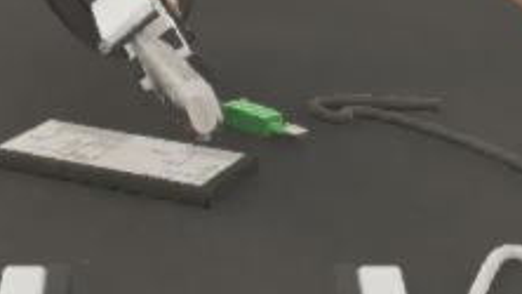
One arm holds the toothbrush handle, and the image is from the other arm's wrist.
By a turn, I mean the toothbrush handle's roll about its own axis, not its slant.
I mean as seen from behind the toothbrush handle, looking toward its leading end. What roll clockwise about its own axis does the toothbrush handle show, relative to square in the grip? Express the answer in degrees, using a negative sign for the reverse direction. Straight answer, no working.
-18

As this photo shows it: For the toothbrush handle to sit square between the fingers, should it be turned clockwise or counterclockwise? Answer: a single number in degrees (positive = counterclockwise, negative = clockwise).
18

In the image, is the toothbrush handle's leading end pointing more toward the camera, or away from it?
Toward
